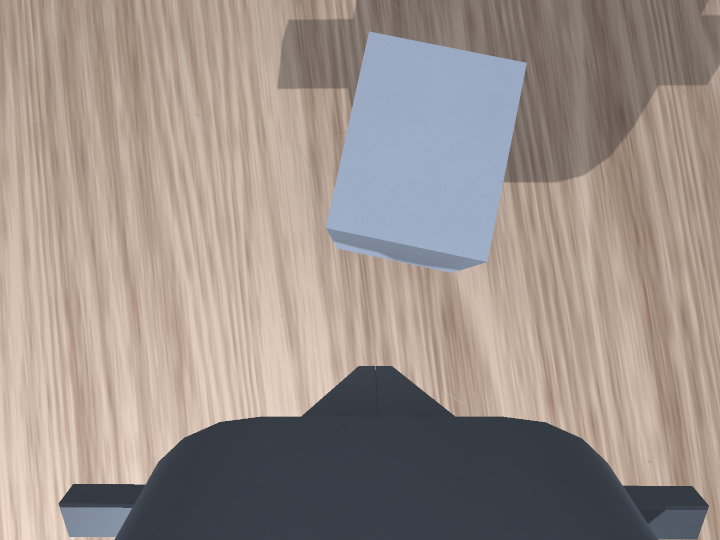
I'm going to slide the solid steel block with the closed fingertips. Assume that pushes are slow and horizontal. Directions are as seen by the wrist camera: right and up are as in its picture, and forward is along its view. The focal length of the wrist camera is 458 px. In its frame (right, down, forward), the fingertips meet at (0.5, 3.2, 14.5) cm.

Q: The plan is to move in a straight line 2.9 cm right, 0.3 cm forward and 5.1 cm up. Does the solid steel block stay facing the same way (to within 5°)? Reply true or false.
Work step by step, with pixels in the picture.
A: The push goes from (375, 372) to (465, 211).
In the picture, it goes mostly up.
The center of mass is at (416, 170).
The push's line passes right of the center of mass.
Pushing up, right of the center of mass, turns it counterclockwise.
Answer: false

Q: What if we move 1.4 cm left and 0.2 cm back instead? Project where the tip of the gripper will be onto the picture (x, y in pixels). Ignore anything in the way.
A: (331, 373)

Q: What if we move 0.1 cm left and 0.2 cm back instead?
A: (370, 373)

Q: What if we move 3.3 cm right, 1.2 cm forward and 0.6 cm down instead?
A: (470, 381)

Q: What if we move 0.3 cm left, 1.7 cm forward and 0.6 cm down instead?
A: (365, 376)

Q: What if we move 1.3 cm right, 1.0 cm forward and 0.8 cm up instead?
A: (412, 342)

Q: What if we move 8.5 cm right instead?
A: (643, 372)

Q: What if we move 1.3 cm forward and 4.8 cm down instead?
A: (374, 502)
